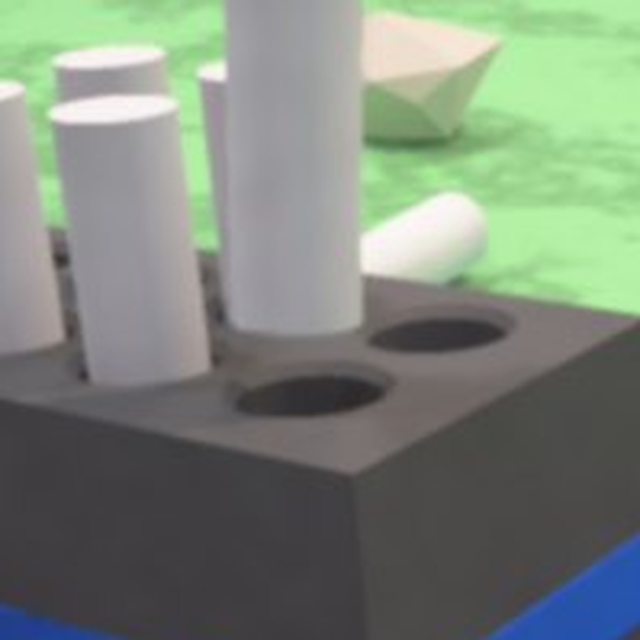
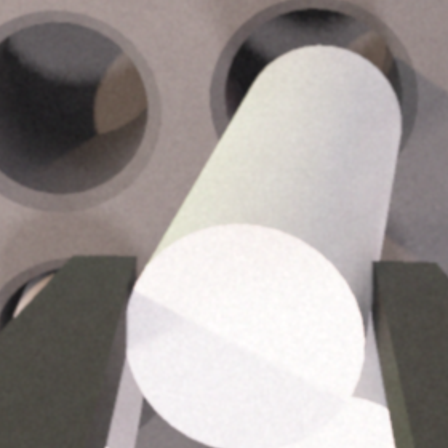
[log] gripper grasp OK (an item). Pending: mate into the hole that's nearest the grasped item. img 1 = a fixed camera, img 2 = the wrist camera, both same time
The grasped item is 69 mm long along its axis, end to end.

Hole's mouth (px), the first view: (308, 388)
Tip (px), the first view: (296, 327)
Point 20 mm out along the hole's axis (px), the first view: (295, 254)
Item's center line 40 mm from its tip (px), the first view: (293, 36)
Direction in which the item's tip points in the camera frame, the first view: [-0.03, 0.91, 0.42]
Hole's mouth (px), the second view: (313, 99)
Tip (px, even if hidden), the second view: (322, 120)
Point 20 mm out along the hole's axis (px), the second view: (319, 141)
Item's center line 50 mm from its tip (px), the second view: (272, 259)
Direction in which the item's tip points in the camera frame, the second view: [0.12, -0.19, 0.97]
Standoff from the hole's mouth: 0.94 cm
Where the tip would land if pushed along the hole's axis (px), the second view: (320, 101)
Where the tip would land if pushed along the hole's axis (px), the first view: (302, 389)
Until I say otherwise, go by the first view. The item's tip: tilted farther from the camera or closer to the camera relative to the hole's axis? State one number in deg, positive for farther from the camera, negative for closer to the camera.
-5
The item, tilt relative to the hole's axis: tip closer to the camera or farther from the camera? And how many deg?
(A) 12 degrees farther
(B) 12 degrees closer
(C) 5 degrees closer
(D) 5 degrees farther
C
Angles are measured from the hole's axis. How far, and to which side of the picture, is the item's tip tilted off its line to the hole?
5° to the left
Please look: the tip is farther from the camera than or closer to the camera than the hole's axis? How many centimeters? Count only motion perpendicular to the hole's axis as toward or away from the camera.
Closer, 0.03 cm
